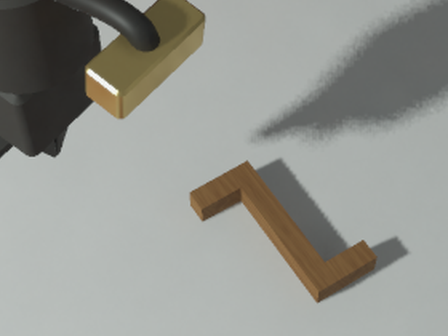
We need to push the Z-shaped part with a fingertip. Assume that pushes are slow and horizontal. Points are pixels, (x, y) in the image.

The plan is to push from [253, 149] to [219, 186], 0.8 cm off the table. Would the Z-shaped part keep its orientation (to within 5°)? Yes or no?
No
